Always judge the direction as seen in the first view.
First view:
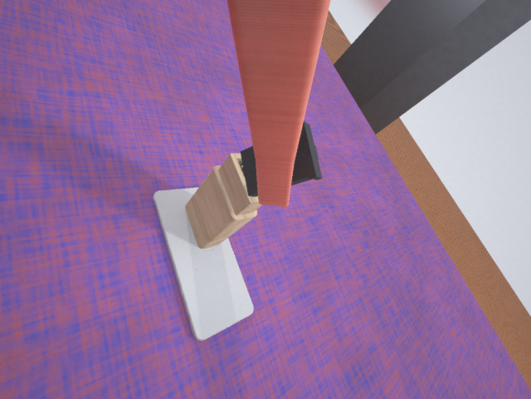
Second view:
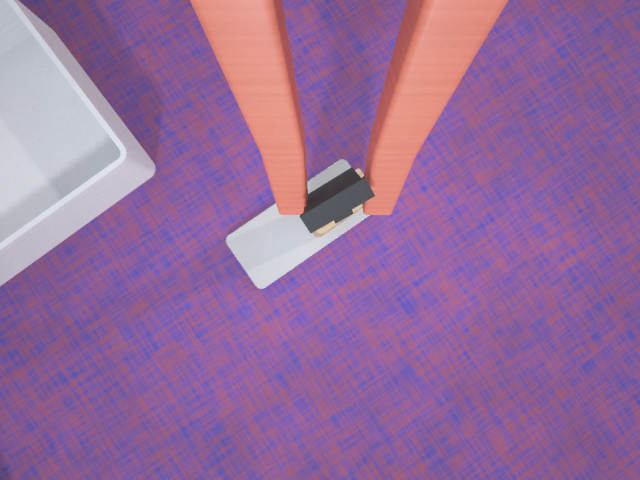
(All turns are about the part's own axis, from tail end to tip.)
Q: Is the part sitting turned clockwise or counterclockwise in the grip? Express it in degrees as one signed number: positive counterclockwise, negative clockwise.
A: +32

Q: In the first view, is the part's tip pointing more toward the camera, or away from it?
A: Away
